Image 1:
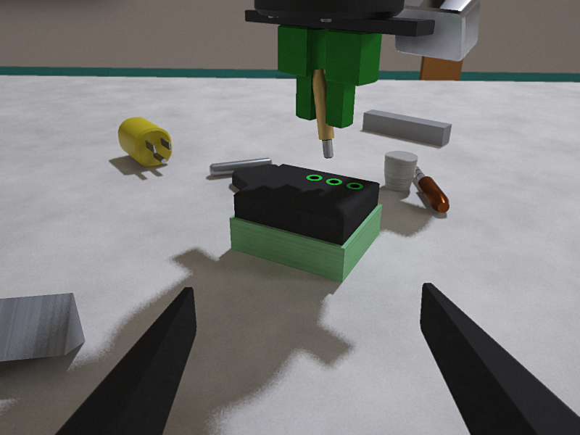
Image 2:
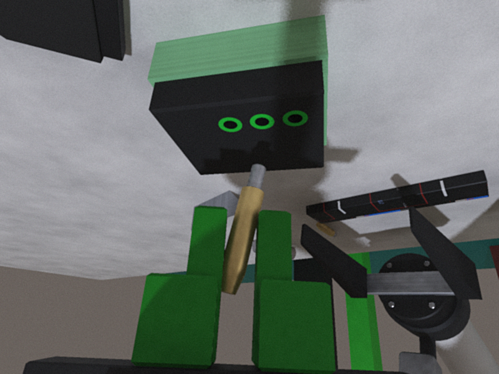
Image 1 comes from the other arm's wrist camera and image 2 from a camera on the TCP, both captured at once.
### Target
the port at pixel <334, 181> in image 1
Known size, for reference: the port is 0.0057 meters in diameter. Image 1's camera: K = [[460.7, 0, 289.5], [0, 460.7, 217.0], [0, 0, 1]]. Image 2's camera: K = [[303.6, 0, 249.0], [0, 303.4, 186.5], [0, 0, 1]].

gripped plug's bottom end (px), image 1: [328, 157]
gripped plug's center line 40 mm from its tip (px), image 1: [320, 83]
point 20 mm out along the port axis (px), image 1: [335, 148]
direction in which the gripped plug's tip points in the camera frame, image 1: [0.14, 0.93, 0.34]
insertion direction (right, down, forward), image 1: [-0.01, 0.89, 0.45]
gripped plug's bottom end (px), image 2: [259, 166]
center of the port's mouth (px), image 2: [262, 121]
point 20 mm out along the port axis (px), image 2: [260, 167]
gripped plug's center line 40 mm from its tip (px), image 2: [233, 269]
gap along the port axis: 16 mm
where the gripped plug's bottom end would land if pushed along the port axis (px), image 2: [260, 130]
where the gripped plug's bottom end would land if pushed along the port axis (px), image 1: [327, 184]

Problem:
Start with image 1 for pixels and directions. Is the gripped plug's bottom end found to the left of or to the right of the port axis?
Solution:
left

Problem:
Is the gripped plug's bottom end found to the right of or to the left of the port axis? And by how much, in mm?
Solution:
left, 4 mm

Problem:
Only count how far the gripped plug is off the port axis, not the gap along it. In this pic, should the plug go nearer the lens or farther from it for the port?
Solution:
Farther

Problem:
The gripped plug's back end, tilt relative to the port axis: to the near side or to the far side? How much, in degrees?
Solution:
far side, 6°

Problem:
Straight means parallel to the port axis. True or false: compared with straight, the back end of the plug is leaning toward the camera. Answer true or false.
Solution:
false
